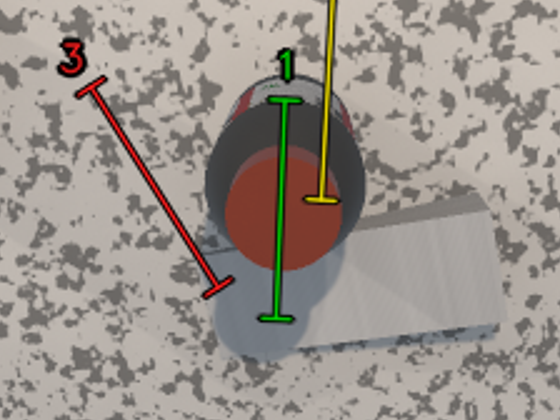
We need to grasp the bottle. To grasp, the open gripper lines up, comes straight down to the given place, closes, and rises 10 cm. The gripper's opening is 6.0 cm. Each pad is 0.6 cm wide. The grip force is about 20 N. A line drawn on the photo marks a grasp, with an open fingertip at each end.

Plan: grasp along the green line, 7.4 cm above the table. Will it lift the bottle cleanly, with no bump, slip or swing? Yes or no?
Yes
